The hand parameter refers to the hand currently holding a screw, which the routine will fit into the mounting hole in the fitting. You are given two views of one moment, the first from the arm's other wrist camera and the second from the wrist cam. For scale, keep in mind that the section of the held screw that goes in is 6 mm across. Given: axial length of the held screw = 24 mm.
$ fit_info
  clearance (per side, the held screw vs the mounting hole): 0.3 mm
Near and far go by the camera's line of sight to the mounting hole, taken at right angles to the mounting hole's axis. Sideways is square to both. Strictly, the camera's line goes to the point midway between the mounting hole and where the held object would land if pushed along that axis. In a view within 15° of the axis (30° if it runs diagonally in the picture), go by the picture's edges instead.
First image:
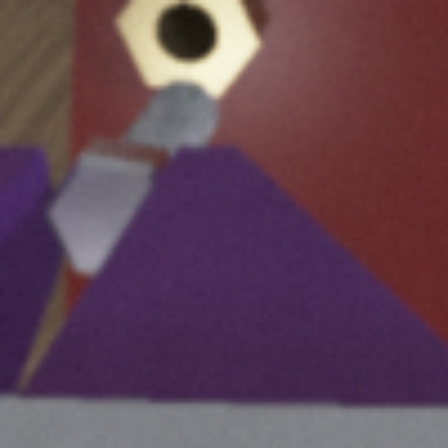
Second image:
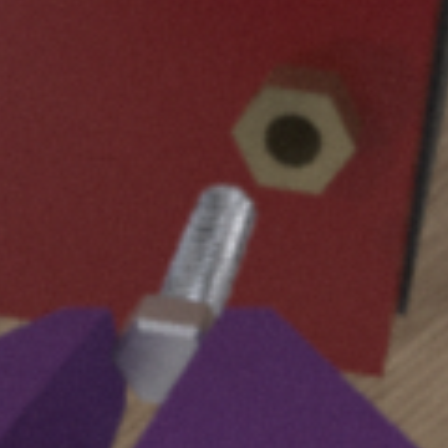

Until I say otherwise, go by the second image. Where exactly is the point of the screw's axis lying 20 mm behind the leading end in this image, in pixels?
(178, 337)

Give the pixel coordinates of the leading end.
(227, 208)

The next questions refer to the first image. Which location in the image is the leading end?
(186, 109)

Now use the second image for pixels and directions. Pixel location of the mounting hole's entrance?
(292, 141)

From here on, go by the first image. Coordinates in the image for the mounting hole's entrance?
(187, 33)

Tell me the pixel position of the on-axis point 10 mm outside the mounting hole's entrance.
(161, 76)

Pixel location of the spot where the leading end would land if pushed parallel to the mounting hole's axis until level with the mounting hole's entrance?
(225, 35)

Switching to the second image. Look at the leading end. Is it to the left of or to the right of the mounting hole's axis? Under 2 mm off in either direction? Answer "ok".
Left

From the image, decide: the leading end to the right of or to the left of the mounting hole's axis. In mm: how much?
Left, 3.4 mm

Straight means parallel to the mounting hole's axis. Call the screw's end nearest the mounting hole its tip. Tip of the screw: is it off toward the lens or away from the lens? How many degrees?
Toward the lens, 6°

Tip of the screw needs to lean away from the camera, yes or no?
Yes

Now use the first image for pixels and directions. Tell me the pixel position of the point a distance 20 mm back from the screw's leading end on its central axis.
(126, 200)

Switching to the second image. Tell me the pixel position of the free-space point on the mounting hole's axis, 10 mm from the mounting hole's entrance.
(275, 182)

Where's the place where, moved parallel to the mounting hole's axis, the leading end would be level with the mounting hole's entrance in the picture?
(259, 139)
